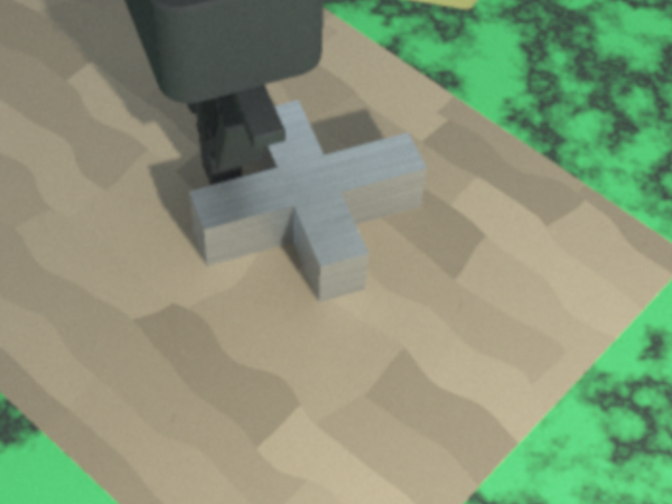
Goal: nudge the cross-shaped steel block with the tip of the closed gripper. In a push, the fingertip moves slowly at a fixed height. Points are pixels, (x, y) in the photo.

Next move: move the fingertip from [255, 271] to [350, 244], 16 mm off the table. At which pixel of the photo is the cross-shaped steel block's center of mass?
[308, 199]

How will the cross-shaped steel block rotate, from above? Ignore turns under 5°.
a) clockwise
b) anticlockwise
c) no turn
b
